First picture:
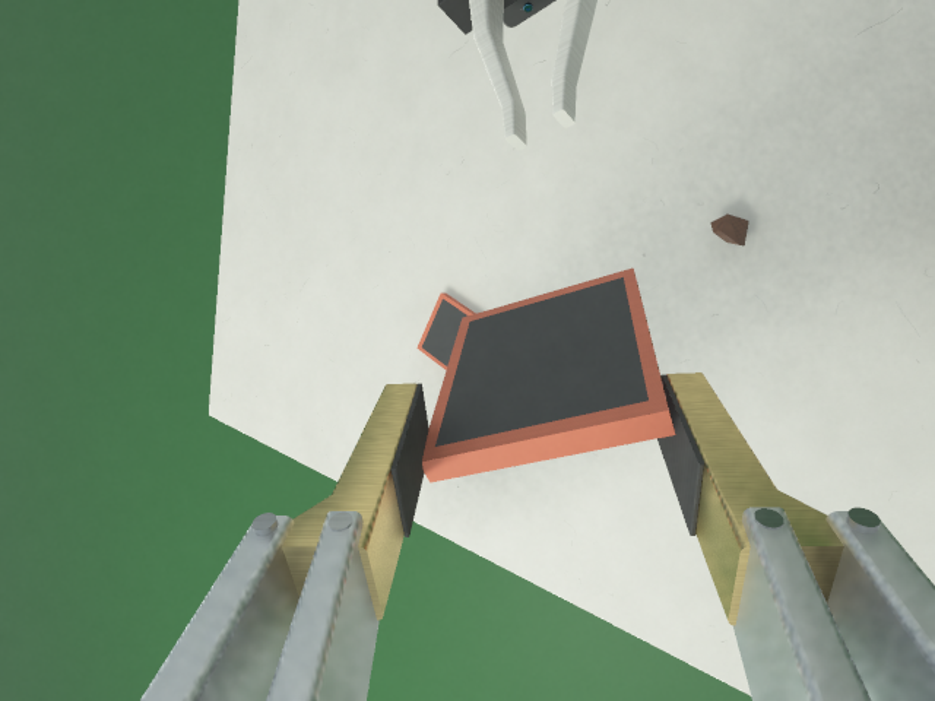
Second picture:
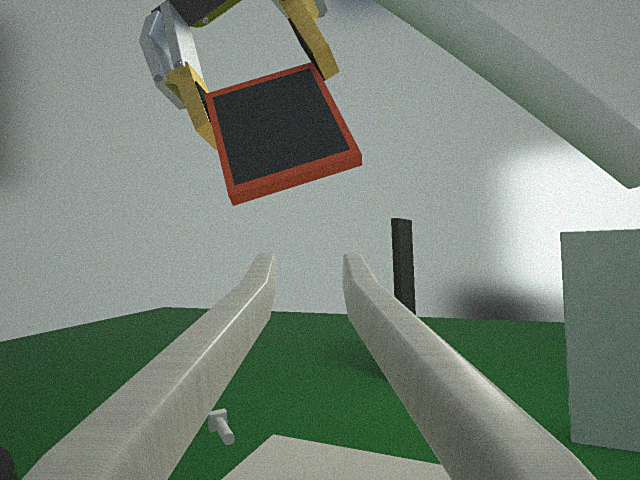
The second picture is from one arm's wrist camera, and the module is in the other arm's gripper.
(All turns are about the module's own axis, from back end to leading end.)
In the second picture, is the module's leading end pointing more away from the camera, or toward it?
toward
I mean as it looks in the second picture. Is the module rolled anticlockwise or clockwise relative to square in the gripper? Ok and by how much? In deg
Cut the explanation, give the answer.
clockwise, 16°
